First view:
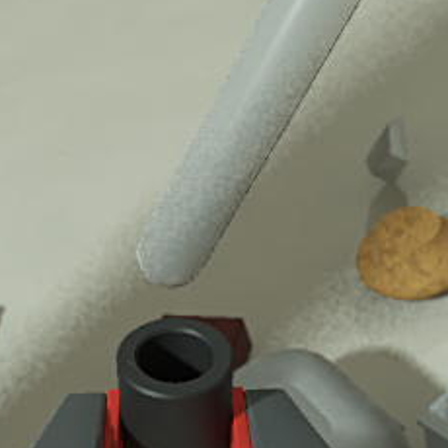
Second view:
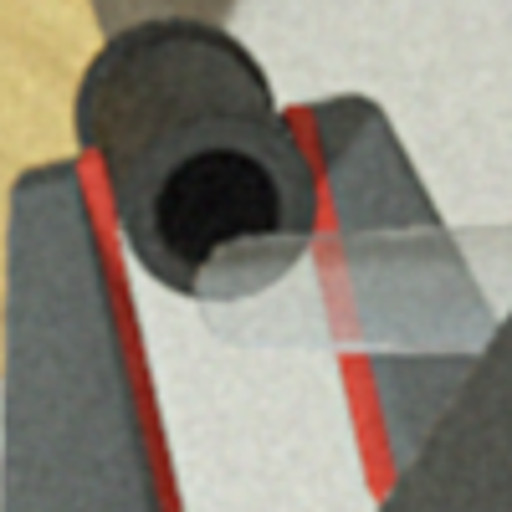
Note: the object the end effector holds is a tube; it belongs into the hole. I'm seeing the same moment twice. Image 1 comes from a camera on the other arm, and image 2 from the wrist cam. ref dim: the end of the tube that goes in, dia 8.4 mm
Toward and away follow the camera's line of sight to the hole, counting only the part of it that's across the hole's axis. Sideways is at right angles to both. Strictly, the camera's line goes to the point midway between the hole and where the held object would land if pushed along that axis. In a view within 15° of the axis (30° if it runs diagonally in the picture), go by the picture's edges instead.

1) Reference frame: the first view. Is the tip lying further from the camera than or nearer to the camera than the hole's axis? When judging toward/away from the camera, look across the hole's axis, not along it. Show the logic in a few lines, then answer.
The first view: tip at [156, 279], hole at [174, 354]
The second view: tip at [224, 294], hole at [221, 209]
Let g be the gap along the axis, d the offset away from the first view's camera, and s the offset to the right in the first view
s ≈ -2.1 mm
In the first view it looks 9.2 mm out along the axis: 0.73 g + 0.69 d + 0.01 s = 9.2
In the second view it looks 5.9 mm out along the axis: 0.27 g - 0.94 d + 0.22 s = 5.9
Solving: g = 15.0 mm, d = -2.5 mm
Final answer: Nearer

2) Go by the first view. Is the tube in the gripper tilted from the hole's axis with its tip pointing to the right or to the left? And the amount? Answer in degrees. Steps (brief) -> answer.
Tip at [156, 279]
30 mm back along its center line: [281, 59]
If it were straight, that would be at [150, 47]
The difference has a component of 134.1 px to the right
At about 9.64 px/mm, that's 134.1 / 9.64 = 13.9 mm
Its tail end leans asin(13.9 / 30) = 28° that way, so its tip points to the left
Final answer: Left, 28°

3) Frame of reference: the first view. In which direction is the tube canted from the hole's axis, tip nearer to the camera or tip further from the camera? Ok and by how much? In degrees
Nearer, 10°
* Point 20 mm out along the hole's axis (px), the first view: [173, 234]
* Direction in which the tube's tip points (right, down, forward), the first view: [-0.43, 0.76, 0.49]
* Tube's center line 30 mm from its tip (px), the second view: [464, 288]
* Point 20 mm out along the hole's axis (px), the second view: [253, 275]
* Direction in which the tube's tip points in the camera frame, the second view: [-0.70, 0.08, 0.71]
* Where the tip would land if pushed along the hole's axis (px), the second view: [201, 243]
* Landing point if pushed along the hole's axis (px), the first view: [159, 367]

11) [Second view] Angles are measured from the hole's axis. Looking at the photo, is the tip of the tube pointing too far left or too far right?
It's pointing too far left.

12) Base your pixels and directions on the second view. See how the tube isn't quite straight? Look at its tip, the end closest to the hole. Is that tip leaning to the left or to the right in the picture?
Left

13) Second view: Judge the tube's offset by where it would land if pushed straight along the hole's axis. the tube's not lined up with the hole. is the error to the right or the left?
to the left

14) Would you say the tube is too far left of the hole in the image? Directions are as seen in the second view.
Yes
